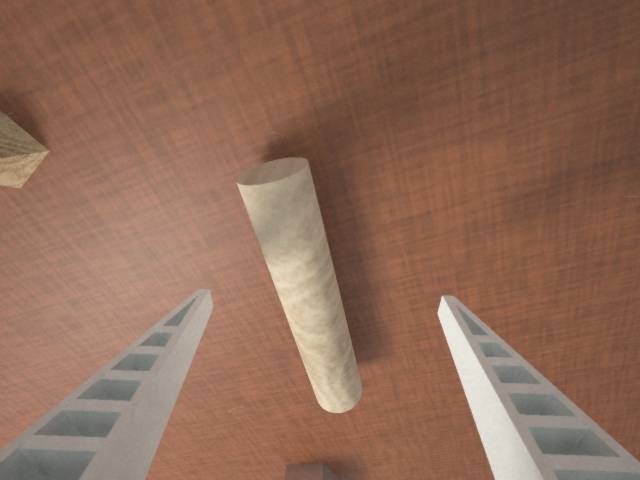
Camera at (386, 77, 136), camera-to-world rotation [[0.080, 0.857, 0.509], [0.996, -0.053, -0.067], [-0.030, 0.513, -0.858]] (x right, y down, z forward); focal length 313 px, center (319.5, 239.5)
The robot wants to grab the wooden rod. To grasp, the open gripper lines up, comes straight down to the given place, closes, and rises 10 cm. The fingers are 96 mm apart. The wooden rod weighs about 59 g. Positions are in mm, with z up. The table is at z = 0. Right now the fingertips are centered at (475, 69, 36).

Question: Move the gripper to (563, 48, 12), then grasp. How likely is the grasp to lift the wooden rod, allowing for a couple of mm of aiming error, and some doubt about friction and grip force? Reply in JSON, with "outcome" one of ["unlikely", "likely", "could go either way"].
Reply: {"outcome": "likely"}

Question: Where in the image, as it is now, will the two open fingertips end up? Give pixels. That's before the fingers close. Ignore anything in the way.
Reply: (227, 380) and (378, 385)

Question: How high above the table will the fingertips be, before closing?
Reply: 12 mm

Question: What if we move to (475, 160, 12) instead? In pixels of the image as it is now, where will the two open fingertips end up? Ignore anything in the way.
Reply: (417, 255) and (626, 261)
